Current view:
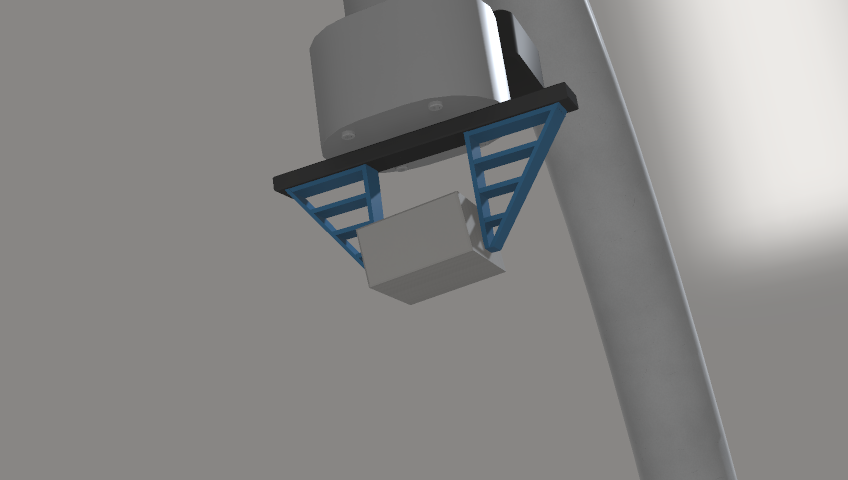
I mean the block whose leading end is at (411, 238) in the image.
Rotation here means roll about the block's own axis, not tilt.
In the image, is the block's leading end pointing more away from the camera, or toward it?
toward
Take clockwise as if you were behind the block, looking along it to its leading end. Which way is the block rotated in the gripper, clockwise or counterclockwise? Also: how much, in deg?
clockwise, 6 degrees
